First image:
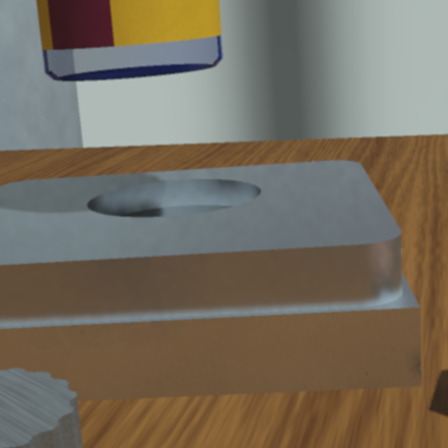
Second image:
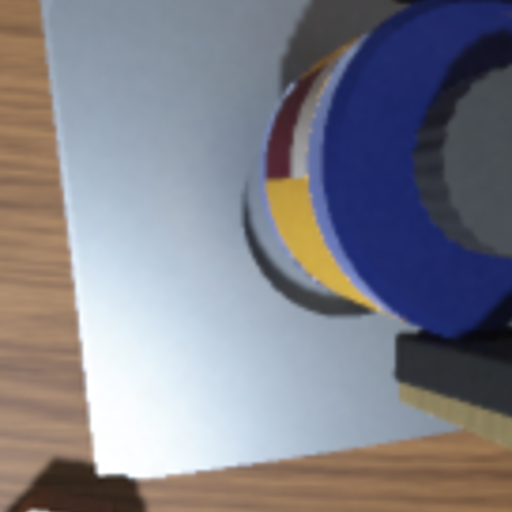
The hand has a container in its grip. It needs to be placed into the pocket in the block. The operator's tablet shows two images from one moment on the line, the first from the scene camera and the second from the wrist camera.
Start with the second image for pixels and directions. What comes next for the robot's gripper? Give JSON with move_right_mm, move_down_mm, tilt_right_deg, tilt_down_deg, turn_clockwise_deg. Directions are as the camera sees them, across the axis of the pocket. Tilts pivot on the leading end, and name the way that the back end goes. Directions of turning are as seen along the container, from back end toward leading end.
{"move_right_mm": 3.0, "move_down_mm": 7.7, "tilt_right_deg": 0, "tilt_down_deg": 0, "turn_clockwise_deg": 0}
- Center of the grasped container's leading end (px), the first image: [134, 72]
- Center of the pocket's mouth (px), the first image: [173, 196]
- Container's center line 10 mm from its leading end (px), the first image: [131, 36]
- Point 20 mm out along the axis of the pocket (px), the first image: [168, 129]
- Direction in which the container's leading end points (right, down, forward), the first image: [0.08, 0.96, 0.25]
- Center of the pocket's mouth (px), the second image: [347, 209]
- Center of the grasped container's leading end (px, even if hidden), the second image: [380, 173]
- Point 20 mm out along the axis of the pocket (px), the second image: [370, 210]
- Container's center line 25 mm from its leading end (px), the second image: [421, 170]
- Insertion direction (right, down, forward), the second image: [0.03, -0.05, 1.00]
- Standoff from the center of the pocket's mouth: 37.5 mm
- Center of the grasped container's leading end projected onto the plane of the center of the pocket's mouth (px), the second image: [335, 177]
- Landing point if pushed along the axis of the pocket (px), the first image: [146, 199]
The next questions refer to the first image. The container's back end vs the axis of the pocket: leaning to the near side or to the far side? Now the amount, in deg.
0°
